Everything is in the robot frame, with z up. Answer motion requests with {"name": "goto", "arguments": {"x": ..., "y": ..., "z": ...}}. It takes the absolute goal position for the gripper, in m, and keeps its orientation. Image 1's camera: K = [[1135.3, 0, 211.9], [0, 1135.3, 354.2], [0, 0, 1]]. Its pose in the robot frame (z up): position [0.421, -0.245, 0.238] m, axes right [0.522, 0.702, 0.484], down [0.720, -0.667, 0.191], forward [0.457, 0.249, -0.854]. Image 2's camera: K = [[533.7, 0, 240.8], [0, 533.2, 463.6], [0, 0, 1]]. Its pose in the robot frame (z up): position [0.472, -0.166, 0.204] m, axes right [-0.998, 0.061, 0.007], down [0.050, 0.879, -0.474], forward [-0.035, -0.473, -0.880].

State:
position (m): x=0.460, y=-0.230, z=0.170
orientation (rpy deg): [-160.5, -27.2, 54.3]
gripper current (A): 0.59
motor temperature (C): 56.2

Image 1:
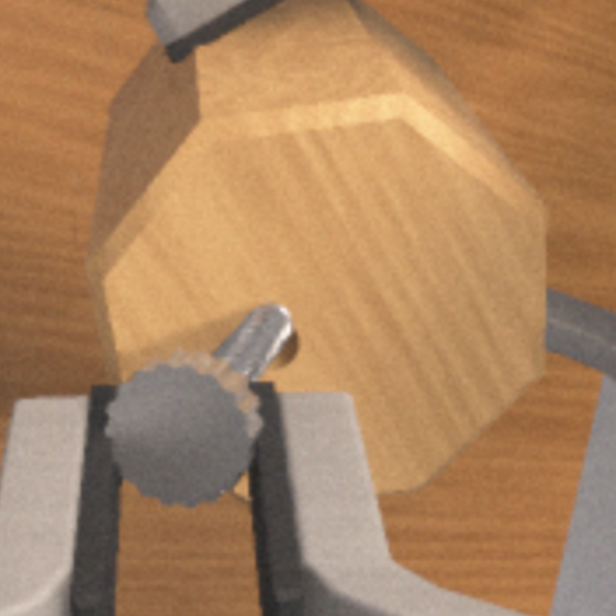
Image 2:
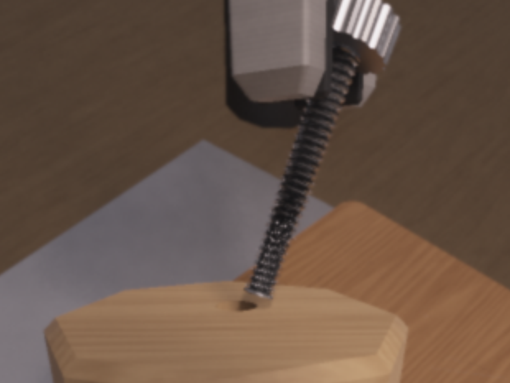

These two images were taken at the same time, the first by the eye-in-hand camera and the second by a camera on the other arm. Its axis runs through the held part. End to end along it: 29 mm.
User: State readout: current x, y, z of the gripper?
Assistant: x=0.460, y=-0.230, z=0.170
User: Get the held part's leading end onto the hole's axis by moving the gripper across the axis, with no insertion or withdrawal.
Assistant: {"name": "goto", "arguments": {"x": 0.463, "y": -0.231, "z": 0.169}}
